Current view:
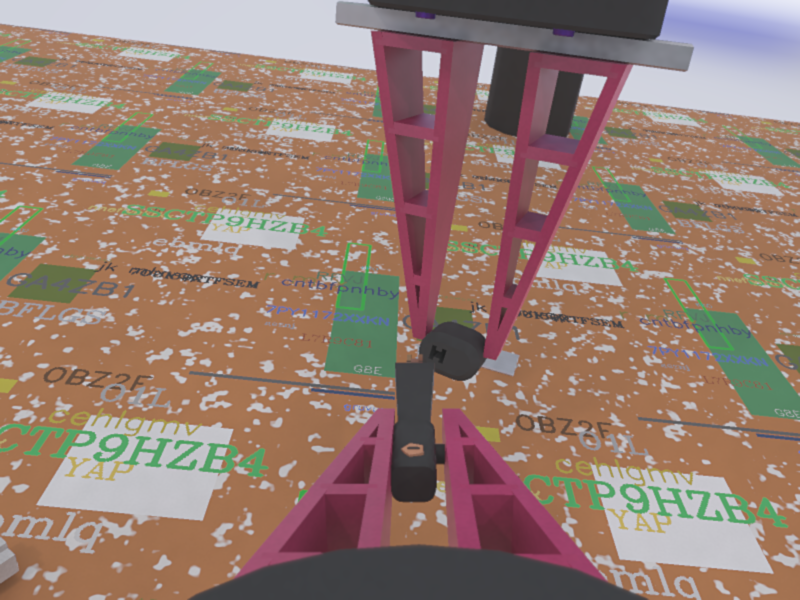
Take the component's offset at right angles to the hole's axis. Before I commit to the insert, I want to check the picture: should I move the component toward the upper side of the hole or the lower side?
Move it toward the lower side in the picture.
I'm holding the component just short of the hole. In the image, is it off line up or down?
up
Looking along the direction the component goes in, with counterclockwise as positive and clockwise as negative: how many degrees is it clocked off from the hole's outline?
17°
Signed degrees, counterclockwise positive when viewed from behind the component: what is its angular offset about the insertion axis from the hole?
+17
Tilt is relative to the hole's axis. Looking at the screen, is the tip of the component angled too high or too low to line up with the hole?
Too high
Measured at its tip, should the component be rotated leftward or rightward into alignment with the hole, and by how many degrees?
Rightward, 18°
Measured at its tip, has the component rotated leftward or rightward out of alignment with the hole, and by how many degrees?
Leftward, 18°
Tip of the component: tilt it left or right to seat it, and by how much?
Right by 18°
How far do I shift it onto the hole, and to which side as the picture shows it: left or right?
3 mm to the right
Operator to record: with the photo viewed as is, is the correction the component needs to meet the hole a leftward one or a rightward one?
Rightward
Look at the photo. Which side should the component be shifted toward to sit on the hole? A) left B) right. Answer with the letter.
B
